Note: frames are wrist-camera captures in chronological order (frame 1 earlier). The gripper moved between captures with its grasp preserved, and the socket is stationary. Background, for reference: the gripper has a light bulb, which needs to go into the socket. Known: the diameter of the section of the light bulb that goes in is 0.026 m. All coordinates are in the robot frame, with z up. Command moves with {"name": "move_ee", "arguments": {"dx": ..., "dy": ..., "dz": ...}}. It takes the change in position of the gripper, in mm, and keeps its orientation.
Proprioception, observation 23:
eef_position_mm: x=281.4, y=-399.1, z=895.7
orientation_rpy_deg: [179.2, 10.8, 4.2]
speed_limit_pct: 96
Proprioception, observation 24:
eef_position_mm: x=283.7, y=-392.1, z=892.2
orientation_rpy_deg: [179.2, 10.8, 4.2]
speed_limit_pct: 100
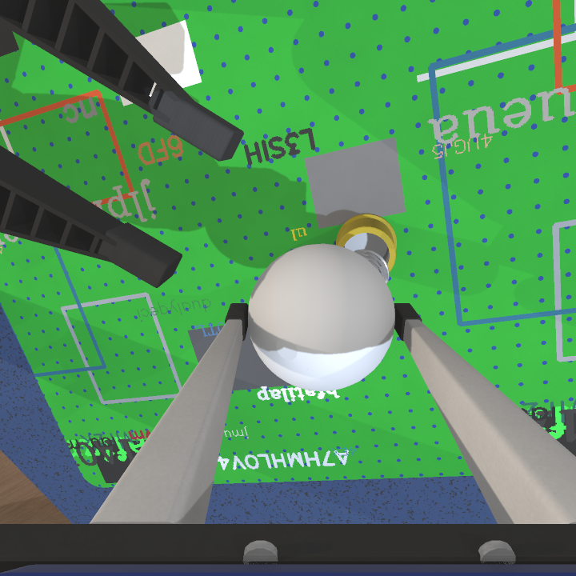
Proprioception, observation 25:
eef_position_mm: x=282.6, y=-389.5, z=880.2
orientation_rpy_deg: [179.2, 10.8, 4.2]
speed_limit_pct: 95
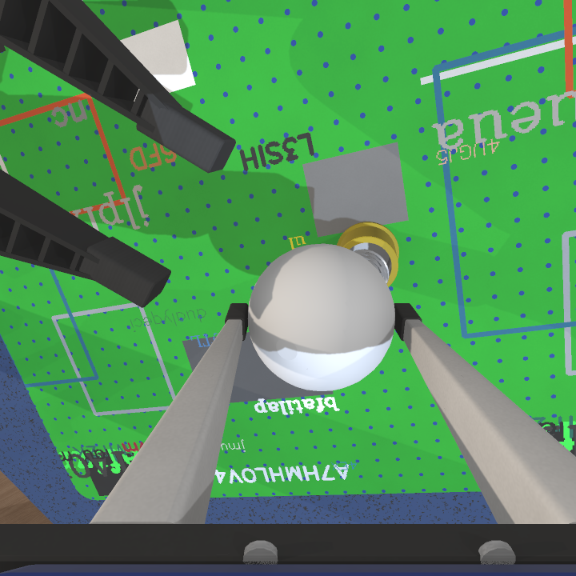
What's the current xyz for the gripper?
x=282.6, y=-389.5, z=880.2
